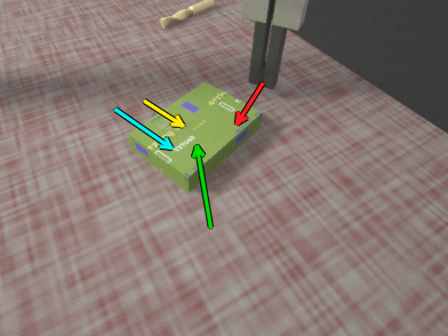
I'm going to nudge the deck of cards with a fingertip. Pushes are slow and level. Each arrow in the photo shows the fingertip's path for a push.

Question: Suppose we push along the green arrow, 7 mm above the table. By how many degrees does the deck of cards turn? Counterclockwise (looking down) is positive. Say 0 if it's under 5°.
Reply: -24
